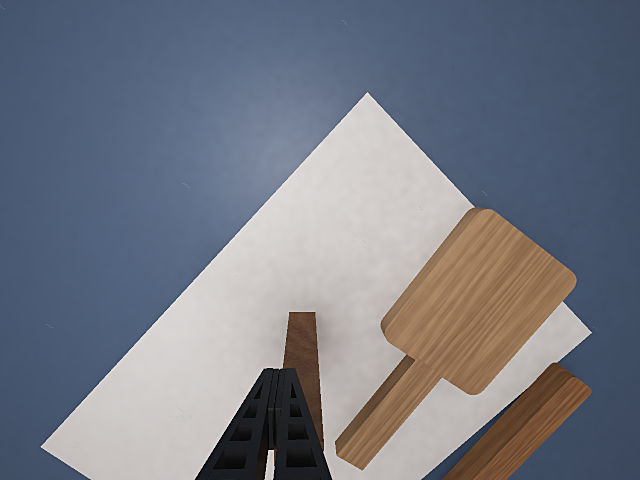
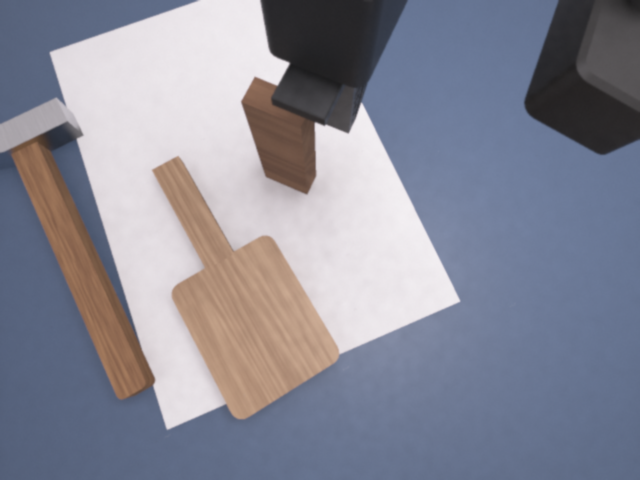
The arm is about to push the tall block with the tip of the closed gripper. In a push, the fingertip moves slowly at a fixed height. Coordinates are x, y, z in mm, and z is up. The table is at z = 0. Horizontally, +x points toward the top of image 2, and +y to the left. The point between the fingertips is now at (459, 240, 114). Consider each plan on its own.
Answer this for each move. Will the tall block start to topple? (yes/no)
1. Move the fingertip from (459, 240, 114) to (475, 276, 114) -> yes
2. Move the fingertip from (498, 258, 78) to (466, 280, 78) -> yes
